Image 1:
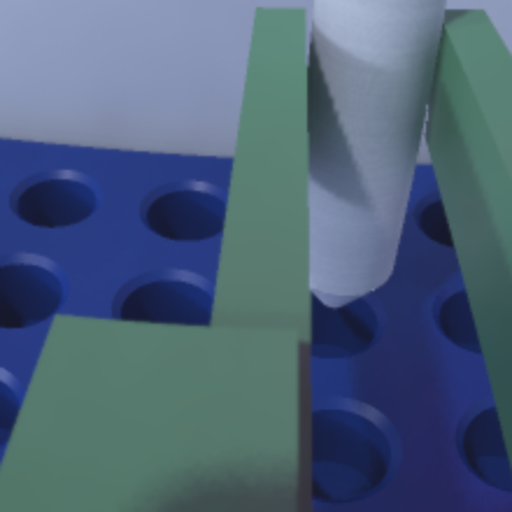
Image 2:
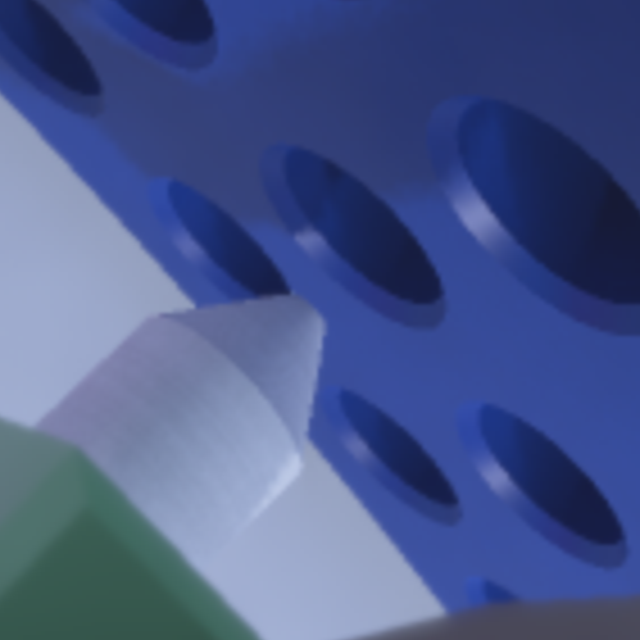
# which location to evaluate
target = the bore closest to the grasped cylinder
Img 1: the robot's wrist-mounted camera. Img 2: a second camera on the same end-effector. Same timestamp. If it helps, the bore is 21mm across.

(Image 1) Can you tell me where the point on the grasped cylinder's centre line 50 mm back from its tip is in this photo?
(367, 91)

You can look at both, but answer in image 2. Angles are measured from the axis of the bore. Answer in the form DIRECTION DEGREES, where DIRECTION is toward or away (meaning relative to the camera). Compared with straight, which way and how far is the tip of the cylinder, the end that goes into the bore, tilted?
away 2

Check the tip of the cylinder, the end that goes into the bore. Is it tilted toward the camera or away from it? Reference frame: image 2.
Away from it

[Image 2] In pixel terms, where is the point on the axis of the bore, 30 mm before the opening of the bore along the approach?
(150, 447)

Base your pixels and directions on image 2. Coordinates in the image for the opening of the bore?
(351, 238)

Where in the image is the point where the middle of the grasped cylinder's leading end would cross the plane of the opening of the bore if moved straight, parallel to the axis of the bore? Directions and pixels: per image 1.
(329, 334)

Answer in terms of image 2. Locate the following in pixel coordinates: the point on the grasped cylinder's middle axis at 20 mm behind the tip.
(163, 454)

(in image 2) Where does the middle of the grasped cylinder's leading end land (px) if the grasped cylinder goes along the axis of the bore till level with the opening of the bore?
(377, 236)

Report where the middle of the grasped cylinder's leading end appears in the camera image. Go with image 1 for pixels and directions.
(333, 299)

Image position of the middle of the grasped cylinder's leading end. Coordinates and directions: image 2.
(306, 312)

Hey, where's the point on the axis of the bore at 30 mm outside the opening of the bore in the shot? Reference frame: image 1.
(341, 210)

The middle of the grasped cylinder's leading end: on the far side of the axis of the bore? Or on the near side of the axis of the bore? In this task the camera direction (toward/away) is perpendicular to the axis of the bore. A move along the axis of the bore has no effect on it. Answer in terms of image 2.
Near side

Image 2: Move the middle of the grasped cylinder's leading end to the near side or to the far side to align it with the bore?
Far side

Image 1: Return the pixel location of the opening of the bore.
(329, 316)
